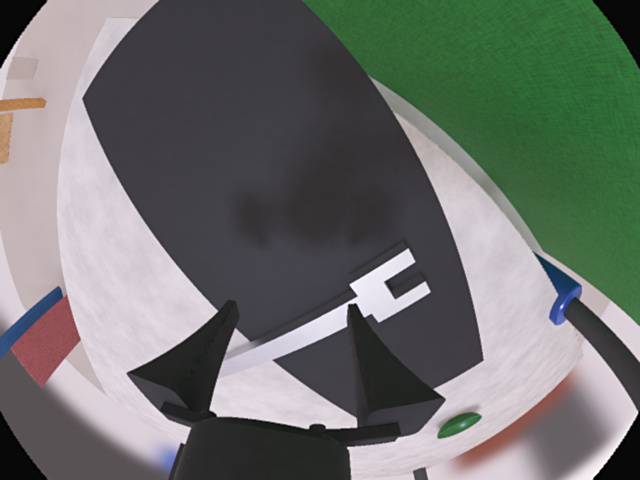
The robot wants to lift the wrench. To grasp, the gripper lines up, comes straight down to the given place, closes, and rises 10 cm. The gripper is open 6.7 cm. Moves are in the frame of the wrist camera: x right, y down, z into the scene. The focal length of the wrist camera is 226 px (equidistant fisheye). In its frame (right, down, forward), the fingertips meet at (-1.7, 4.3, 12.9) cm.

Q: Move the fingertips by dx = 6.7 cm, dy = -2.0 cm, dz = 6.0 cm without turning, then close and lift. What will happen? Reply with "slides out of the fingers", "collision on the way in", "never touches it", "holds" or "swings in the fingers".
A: swings in the fingers

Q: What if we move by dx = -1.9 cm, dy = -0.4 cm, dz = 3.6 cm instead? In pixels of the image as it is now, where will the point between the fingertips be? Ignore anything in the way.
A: (272, 291)

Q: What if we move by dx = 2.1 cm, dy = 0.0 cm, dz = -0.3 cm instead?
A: (325, 314)
